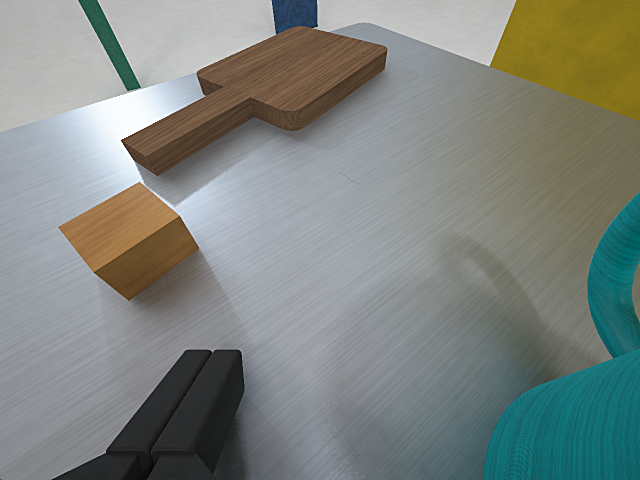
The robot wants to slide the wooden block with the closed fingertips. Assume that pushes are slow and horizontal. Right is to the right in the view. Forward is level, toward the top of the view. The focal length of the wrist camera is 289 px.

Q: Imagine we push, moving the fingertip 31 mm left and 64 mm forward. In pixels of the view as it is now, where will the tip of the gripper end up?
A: (180, 226)

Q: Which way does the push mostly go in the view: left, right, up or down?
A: up

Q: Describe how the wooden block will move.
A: It slides, and turns counterclockwise by about 40° (seen from above).
